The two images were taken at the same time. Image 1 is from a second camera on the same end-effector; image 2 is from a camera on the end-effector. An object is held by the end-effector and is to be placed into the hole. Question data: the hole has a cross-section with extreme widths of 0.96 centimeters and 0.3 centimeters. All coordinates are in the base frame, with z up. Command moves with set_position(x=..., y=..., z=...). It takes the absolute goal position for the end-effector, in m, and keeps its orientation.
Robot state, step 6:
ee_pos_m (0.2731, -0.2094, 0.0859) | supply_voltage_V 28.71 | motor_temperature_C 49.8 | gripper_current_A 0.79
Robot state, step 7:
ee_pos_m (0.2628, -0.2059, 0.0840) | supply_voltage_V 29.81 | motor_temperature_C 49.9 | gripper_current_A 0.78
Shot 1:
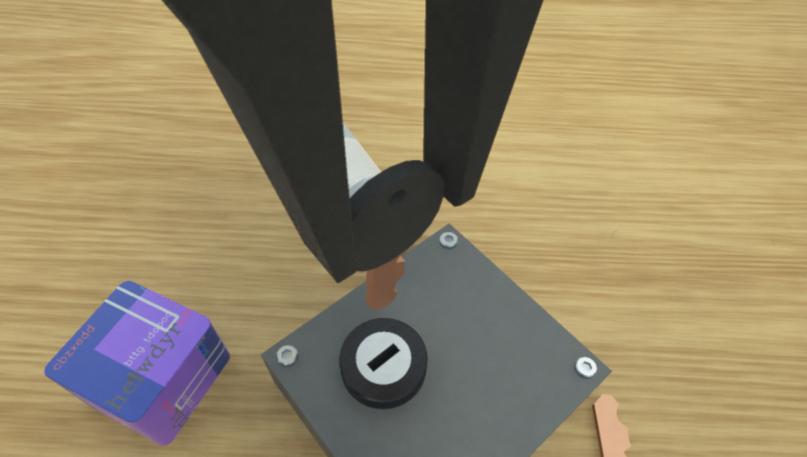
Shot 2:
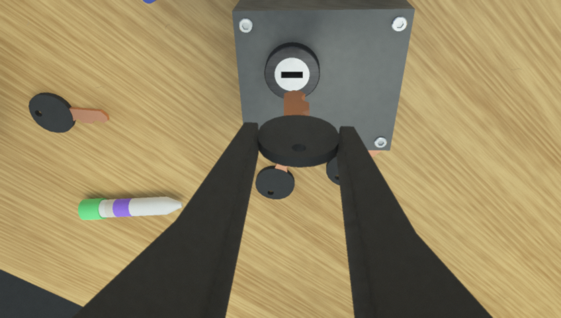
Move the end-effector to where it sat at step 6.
set_position(x=0.2731, y=-0.2094, z=0.0859)
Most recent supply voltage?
29.81 V
